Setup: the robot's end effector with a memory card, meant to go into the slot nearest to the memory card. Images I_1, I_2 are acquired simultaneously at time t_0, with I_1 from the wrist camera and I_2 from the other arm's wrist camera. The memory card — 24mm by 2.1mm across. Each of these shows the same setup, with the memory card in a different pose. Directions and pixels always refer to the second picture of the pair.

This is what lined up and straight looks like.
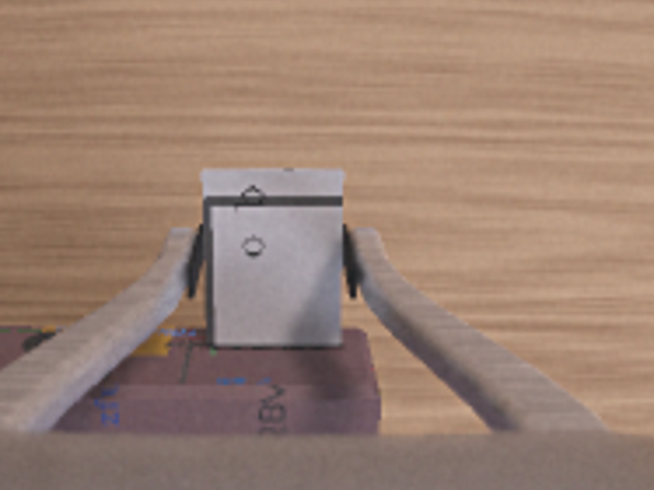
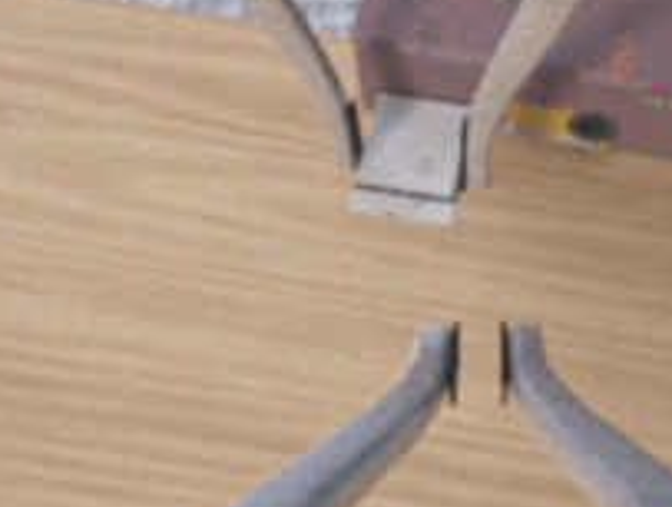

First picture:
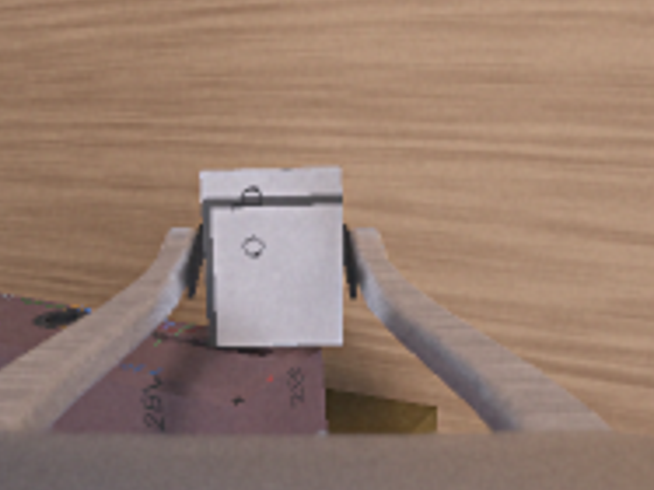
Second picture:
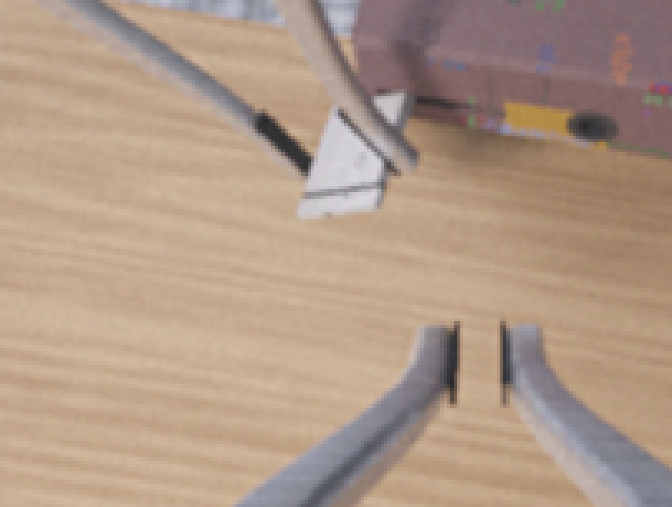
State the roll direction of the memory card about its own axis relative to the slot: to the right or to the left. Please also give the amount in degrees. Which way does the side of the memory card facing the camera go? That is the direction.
32° left
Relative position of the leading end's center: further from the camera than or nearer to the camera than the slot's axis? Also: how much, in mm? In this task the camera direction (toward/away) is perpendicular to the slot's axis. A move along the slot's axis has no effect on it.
4.0 mm further
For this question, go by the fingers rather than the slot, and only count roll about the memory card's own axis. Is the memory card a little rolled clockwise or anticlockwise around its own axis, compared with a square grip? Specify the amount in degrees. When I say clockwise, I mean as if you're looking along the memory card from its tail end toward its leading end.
0°
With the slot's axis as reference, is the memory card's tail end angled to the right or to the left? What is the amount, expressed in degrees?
3° left
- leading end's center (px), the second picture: (373,101)
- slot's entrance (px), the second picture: (428,101)
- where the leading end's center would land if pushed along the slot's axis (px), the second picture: (375,96)
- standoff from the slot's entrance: 1.4 mm

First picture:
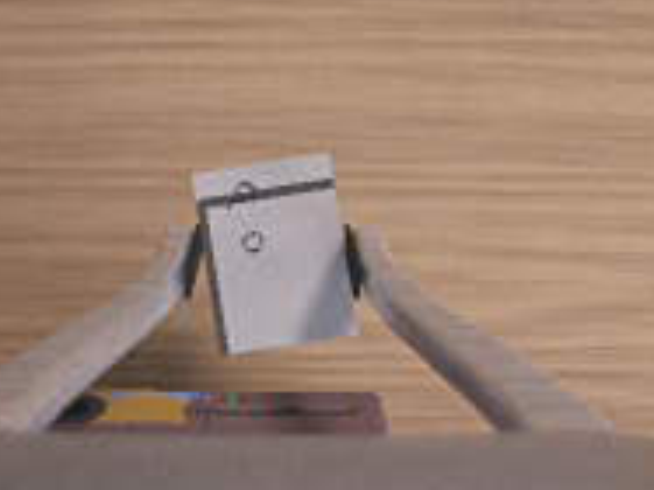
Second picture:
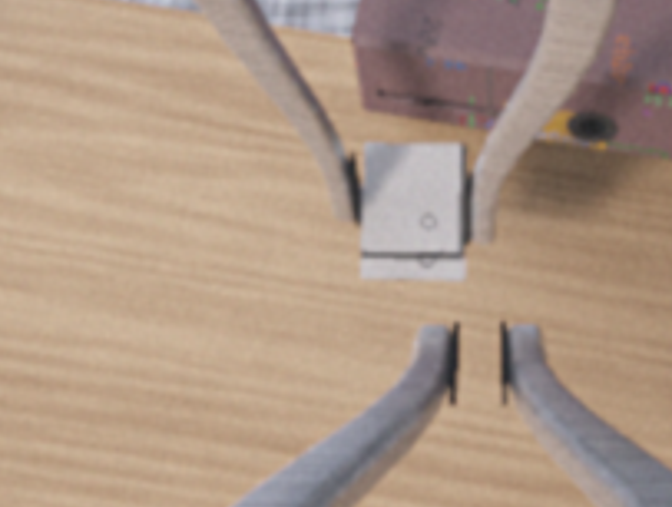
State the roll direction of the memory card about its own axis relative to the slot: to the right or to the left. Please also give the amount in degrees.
0°
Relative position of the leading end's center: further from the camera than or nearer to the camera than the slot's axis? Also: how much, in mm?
2.2 mm nearer
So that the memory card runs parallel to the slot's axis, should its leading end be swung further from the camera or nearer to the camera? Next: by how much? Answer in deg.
15° further
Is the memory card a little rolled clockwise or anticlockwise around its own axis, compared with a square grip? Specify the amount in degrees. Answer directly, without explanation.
1° clockwise
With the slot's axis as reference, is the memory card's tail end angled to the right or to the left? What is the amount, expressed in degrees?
12° right
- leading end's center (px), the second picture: (416,144)
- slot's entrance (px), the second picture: (428,101)
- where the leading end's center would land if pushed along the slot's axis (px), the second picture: (428,96)
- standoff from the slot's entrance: 14.0 mm

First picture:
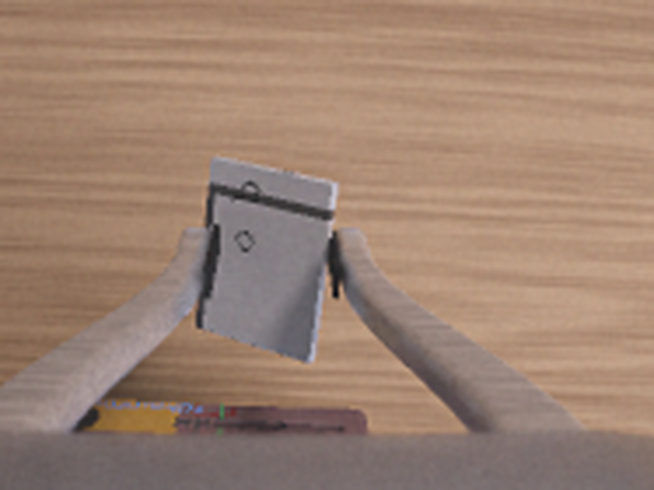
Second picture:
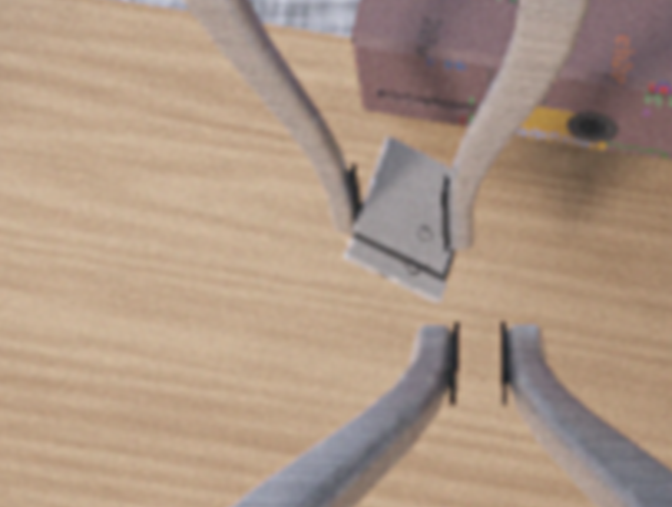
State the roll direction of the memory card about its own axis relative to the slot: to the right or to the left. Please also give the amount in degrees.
30° right
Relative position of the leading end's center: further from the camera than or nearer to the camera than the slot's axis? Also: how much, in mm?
2.7 mm nearer
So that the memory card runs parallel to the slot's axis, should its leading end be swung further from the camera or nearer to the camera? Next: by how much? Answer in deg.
2° further
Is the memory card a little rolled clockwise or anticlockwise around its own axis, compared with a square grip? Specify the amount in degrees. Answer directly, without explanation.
30° clockwise
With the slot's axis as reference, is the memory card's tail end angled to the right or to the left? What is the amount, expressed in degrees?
4° left
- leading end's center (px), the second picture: (432,160)
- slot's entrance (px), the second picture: (428,101)
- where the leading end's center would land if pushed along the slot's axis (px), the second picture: (447,100)
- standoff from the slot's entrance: 17.3 mm

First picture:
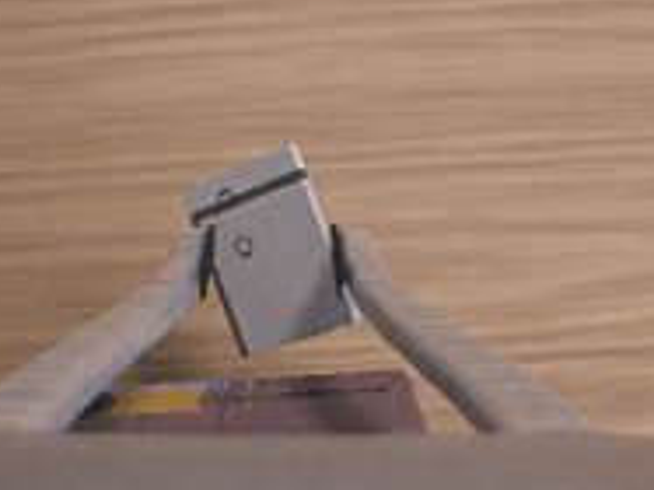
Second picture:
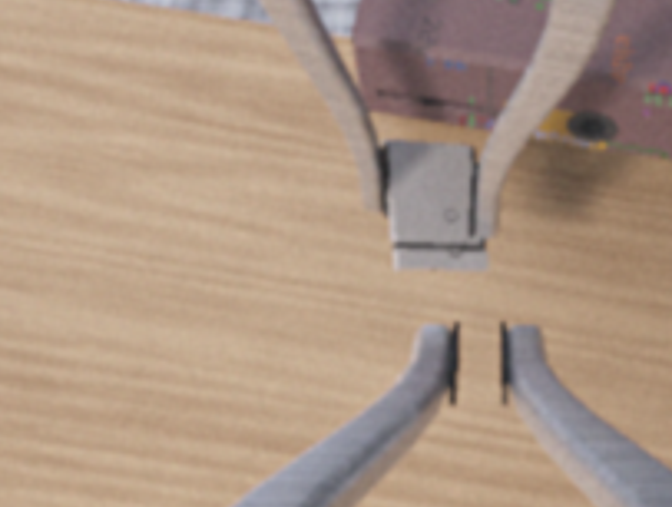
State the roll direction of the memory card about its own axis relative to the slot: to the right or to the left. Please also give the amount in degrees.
27° right
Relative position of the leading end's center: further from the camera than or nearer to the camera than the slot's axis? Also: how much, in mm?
6.4 mm further
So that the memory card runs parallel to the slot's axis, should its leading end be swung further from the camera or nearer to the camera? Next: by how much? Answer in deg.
10° further
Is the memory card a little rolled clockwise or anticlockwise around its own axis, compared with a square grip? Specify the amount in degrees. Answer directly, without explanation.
30° clockwise
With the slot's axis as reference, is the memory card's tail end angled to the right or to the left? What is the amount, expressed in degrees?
19° right
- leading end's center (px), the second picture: (429,143)
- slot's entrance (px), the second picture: (428,101)
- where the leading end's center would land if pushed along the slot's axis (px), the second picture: (435,119)
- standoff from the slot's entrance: 7.2 mm

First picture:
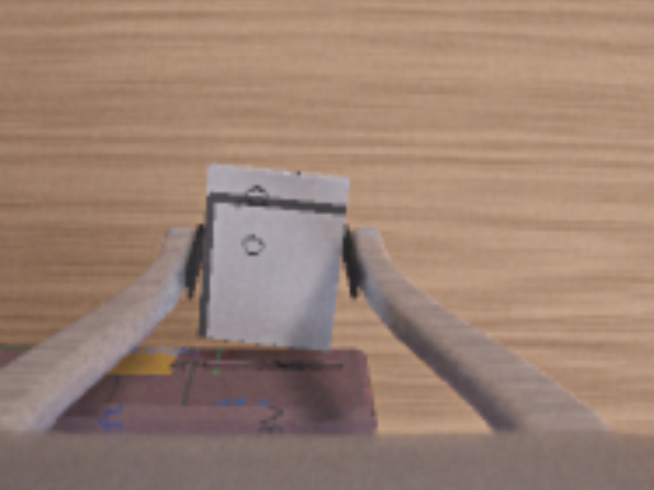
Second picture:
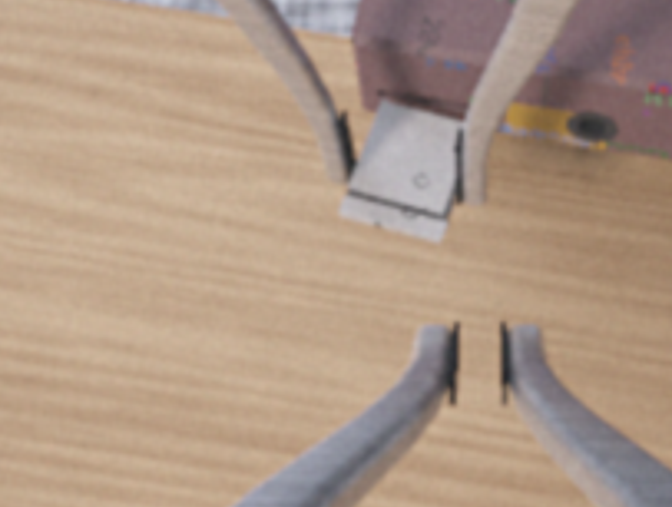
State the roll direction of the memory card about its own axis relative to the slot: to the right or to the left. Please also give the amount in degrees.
3° right
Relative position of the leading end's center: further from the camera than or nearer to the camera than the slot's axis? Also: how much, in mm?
2.5 mm nearer
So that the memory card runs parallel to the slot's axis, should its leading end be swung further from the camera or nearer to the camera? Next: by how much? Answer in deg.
1° nearer
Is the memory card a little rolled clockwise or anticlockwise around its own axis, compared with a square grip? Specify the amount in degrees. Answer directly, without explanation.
4° clockwise
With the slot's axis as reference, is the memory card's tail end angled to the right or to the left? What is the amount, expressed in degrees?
5° left
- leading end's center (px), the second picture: (430,116)
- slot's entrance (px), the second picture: (428,101)
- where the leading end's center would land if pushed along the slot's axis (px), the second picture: (434,97)
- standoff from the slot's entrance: 5.5 mm
